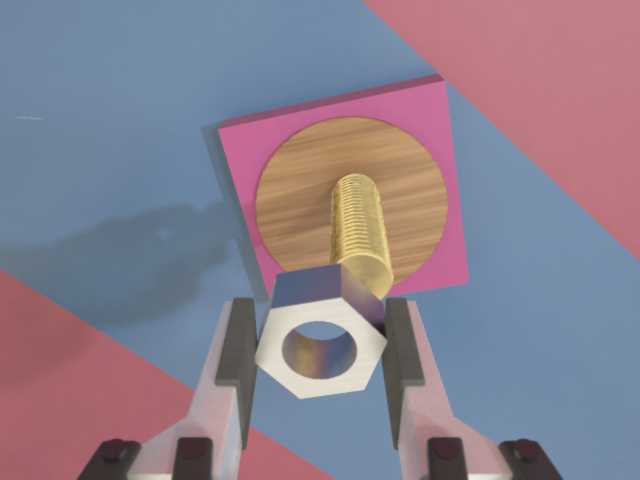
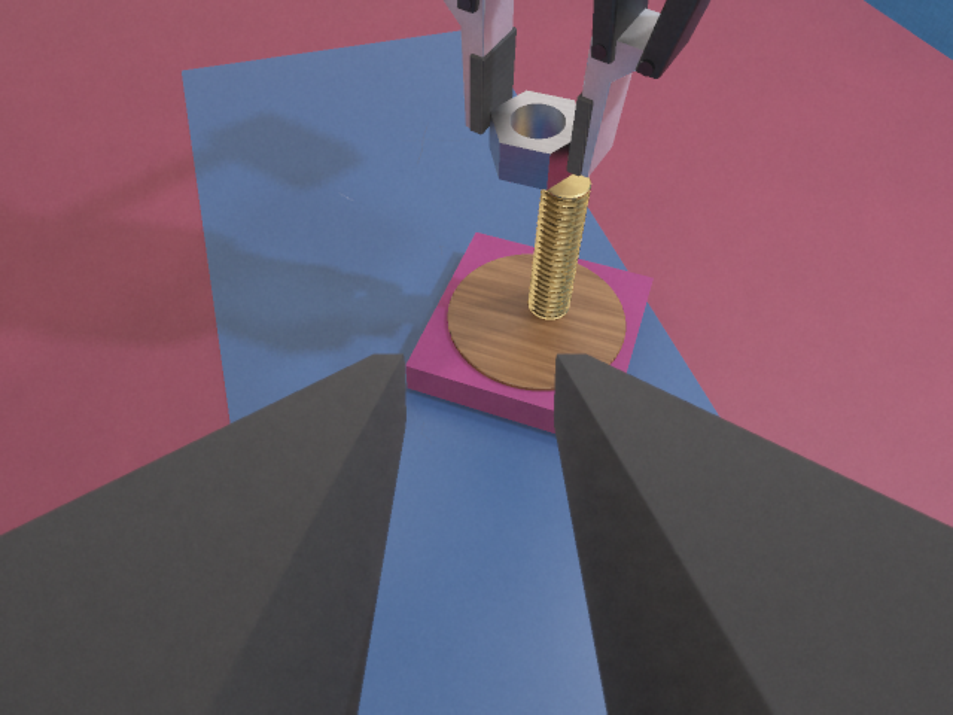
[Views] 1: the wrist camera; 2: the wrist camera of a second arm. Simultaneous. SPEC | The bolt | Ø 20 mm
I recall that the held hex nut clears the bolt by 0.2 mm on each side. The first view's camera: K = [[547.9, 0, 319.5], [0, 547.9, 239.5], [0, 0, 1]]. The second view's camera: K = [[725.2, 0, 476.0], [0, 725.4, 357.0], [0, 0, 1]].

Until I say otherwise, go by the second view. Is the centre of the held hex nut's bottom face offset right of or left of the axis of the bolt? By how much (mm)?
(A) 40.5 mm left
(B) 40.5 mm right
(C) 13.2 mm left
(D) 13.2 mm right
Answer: C
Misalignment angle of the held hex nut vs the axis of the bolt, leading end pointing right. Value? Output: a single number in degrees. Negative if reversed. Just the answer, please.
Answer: 1
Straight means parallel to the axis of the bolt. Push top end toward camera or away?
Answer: away
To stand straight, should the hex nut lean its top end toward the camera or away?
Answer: away
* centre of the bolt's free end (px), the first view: (361, 281)
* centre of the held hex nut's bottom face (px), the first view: (321, 312)
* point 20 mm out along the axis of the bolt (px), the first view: (363, 318)
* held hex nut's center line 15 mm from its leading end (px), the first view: (319, 346)
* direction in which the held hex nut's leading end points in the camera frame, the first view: [0.03, -0.49, 0.87]
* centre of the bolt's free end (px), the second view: (567, 180)
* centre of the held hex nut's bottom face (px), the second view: (535, 158)
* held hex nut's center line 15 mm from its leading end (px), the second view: (537, 125)
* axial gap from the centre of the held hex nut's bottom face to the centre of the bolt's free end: 9.1 mm
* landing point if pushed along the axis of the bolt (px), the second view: (533, 177)
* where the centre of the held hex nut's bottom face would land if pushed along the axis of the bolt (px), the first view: (322, 296)
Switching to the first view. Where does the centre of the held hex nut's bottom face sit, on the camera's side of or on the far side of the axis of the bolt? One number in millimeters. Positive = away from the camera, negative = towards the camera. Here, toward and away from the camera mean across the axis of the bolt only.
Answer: 5.4
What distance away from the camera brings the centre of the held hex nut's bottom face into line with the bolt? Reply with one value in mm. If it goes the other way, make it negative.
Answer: -5.4
